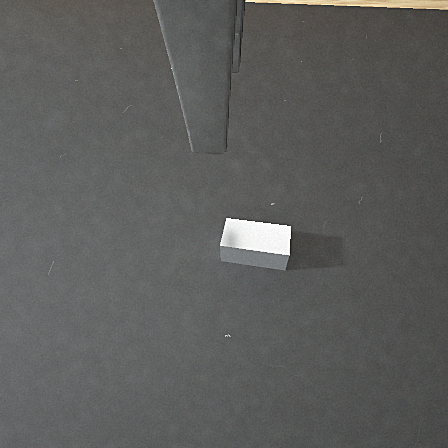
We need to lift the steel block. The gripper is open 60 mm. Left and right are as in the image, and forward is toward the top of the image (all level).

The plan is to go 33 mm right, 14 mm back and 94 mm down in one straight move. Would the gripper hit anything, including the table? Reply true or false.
true
